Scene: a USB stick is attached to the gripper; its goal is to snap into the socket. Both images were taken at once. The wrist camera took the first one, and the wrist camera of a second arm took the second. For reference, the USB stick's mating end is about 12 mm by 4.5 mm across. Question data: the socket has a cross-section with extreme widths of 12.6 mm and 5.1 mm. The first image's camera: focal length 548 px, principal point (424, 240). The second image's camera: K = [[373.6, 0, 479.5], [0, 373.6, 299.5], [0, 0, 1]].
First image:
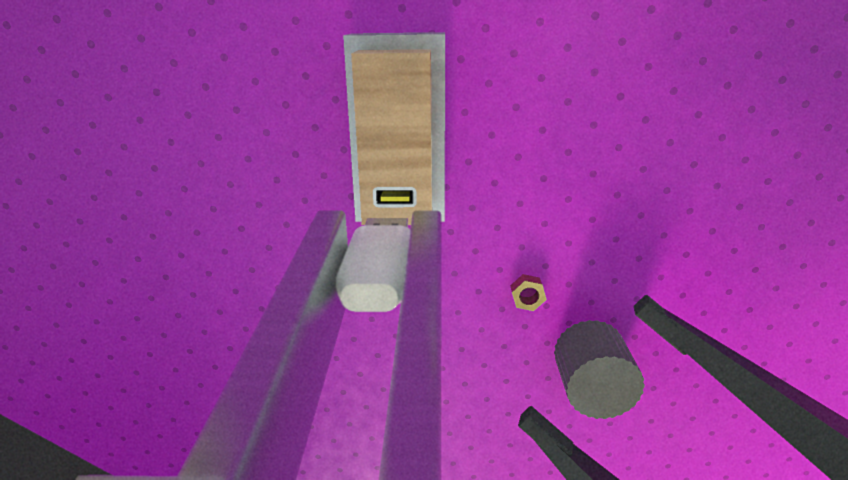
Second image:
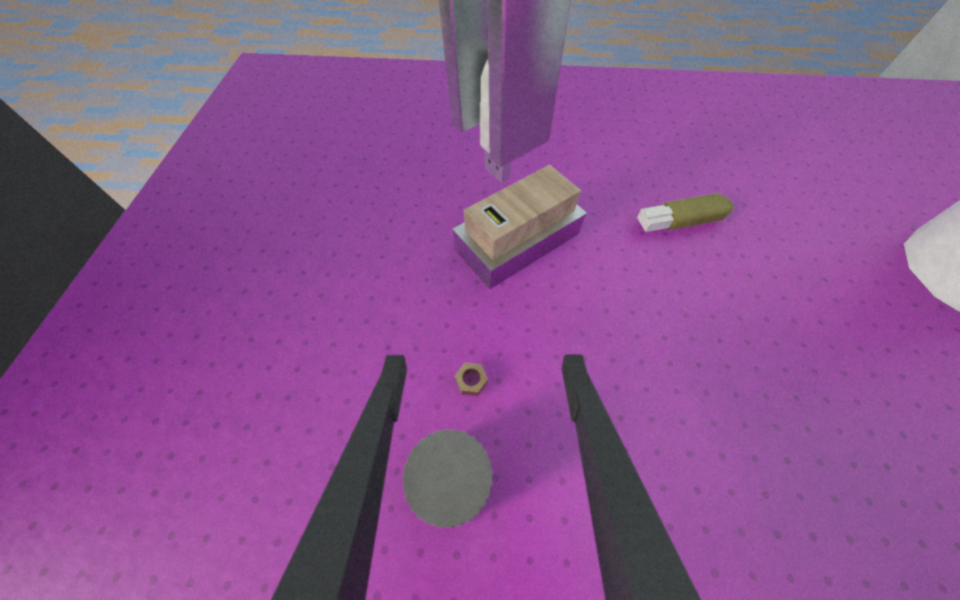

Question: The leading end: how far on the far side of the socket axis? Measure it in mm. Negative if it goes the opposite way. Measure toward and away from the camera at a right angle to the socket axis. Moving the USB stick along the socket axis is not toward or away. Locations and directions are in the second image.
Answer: 0.0
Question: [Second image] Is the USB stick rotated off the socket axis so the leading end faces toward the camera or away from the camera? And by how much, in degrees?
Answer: 0°
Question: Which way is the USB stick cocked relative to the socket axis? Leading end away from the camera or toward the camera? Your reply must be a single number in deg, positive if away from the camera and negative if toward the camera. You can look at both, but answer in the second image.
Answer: 0
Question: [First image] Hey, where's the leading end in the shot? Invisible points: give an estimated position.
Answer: (387, 224)
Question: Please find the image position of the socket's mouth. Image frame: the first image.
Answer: (394, 197)
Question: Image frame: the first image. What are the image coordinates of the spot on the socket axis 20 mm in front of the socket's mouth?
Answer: (389, 218)
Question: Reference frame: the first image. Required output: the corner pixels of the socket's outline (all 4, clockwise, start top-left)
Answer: (375, 190), (413, 189), (413, 204), (376, 204)
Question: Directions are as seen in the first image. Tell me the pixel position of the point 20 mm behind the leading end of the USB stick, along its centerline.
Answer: (380, 252)
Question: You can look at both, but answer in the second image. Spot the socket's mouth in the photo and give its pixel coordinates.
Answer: (494, 215)
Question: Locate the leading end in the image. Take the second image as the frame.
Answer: (497, 173)
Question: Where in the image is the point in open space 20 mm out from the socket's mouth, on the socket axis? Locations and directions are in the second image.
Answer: (496, 183)
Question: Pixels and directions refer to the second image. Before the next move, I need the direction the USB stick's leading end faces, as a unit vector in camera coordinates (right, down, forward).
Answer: [-0.01, 0.51, 0.86]
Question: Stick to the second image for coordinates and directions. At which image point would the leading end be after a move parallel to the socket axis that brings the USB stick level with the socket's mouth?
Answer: (494, 215)
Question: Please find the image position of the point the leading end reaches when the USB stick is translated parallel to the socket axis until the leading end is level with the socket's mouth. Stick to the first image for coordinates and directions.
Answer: (394, 197)
